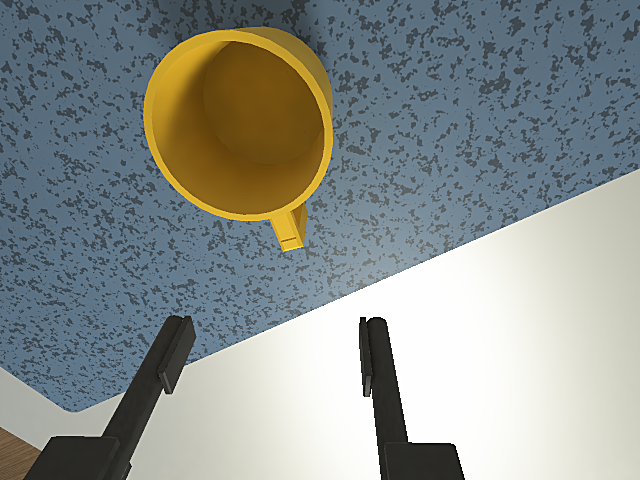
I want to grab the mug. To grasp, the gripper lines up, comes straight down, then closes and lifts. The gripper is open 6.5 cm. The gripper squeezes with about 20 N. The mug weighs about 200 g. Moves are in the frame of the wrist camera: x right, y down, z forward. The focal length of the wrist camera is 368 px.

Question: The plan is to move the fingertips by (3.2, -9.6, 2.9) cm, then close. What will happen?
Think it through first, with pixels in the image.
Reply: Open fingertips: (281, 108) and (419, 107)
Their height above the table: 5.3 cm
Way in: clear.
The fingers overlap it by 2.4 cm from their tips.
Width at the pads: 0.4 cm
Once gripped, the pads press on it head-on.
Weight: about 200 g
Center of mass: (261, 125), 3.8 cm horizontally from the middle of where it's gripped
The pads can hold that.
Answer: It's held firmly, and lifts cleanly.
